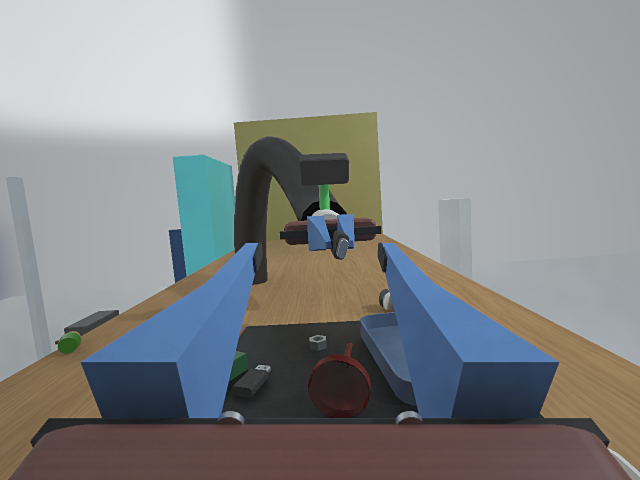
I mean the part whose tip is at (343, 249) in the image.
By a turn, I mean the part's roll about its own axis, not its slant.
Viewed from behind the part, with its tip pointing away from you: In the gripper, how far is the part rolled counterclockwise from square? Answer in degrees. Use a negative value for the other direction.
16

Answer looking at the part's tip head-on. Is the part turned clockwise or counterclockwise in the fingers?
clockwise
